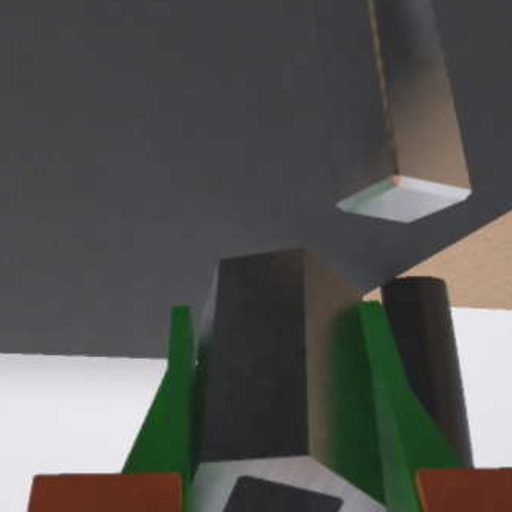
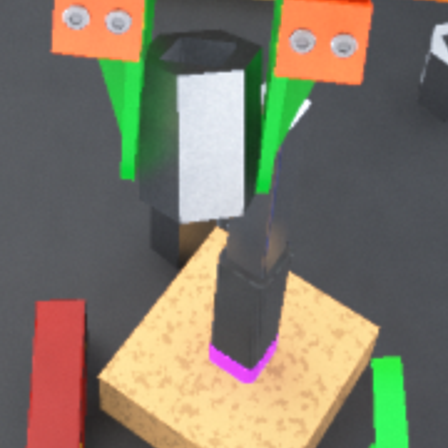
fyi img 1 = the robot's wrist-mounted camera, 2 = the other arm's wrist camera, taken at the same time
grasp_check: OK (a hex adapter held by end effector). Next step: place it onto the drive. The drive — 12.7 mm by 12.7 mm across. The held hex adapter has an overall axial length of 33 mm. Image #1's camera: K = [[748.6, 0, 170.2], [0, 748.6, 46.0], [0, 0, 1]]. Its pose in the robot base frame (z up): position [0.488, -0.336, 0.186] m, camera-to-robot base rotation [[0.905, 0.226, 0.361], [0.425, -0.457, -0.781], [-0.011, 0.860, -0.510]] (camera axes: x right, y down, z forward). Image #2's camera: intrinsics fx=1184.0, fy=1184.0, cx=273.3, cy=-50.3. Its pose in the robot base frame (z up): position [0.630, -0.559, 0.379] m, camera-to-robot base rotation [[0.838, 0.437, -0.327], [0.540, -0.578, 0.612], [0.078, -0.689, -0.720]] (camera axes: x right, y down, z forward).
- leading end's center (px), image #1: (279,302)
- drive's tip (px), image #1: (403,205)
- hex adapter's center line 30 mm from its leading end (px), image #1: (278,490)
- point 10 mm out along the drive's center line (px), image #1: (414,284)
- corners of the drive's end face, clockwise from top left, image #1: (344,211), (397,186), (464,199), (407,222)
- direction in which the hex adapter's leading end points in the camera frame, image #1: [0.13, -0.51, 0.85]
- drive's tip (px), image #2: (275,103)
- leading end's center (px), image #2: (200,193)
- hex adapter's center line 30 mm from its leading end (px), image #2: (200,64)
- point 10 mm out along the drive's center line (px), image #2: (278,77)
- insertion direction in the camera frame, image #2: [-0.08, 0.69, 0.72]
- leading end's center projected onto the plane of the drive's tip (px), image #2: (199,208)
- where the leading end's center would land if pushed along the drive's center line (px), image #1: (277,265)
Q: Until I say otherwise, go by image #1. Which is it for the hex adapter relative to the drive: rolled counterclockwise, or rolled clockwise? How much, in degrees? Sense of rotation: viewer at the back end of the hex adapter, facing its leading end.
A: counterclockwise, 16°
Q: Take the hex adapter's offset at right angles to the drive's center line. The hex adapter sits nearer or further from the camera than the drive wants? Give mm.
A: Further, 27.5 mm.
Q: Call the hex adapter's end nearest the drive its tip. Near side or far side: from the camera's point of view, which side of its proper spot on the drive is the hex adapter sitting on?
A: Far side
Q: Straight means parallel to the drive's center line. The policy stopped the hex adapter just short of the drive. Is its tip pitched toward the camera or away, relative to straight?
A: Its tip is pitched away from the camera.
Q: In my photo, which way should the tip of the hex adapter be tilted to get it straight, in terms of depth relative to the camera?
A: Toward the camera
